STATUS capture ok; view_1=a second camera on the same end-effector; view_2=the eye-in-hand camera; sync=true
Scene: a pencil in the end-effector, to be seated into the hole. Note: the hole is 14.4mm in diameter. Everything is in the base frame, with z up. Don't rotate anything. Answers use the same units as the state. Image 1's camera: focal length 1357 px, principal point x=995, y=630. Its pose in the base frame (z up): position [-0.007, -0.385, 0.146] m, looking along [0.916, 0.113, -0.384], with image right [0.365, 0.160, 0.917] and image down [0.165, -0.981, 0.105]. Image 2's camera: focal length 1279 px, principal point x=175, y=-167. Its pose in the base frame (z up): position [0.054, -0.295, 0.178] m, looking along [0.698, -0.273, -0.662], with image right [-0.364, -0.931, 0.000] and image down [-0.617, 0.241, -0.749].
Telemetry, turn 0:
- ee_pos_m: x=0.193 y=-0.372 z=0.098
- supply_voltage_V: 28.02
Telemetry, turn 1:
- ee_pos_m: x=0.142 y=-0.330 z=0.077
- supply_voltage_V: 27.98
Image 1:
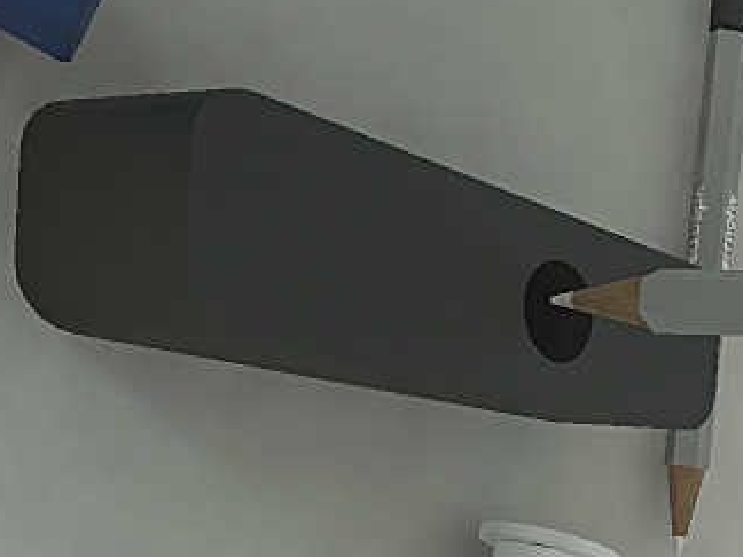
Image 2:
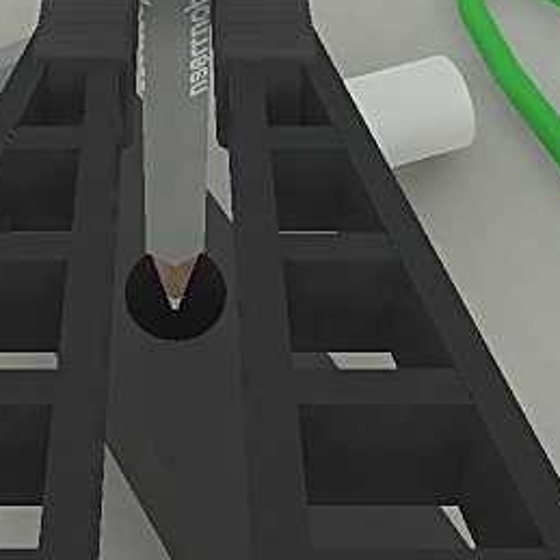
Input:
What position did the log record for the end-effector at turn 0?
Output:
x=0.193 y=-0.372 z=0.098

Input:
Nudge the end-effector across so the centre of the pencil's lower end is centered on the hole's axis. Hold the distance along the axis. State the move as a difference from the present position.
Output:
x=0.002 y=-0.001 z=0.000
